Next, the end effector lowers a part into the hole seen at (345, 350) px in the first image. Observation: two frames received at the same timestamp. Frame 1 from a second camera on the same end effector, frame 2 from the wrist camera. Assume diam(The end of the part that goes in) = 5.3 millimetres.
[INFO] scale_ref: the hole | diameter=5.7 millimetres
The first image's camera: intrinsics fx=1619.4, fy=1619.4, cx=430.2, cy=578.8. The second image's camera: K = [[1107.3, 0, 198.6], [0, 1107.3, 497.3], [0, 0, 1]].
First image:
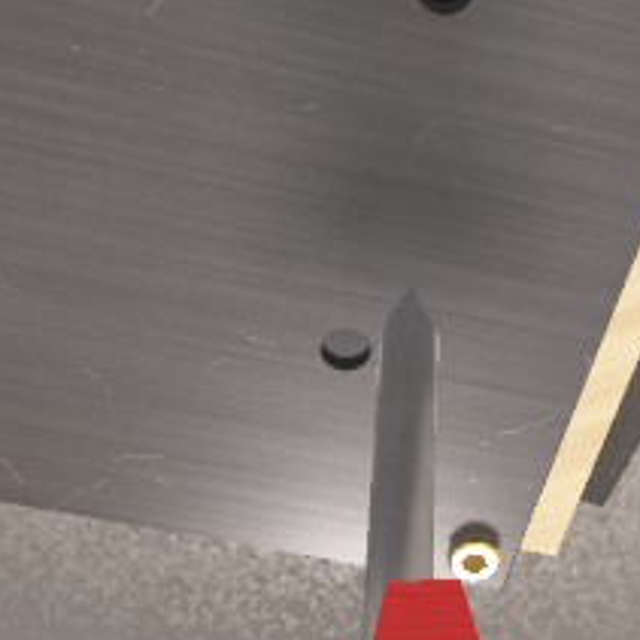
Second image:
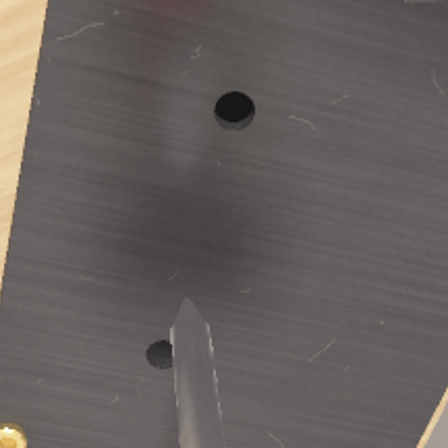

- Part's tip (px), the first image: (411, 289)
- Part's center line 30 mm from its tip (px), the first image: (402, 492)
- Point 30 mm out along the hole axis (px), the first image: (342, 528)
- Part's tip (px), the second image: (186, 299)
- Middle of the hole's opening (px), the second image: (234, 111)
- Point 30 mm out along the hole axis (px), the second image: (247, 219)
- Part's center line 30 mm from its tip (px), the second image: (201, 438)
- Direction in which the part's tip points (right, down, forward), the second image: [-0.07, -0.68, 0.73]
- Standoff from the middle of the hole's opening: 0.0176 m
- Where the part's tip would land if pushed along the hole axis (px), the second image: (184, 235)
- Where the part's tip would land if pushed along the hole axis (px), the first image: (408, 195)
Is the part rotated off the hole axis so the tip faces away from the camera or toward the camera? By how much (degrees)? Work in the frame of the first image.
0°
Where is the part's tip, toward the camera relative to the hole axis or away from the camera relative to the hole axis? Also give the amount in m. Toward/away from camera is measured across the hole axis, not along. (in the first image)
Toward, 0.0194 m
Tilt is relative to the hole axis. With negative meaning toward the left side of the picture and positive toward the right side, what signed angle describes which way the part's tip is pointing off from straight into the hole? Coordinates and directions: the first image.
+2°
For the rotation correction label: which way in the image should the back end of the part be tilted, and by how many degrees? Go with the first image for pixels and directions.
Right, 2°
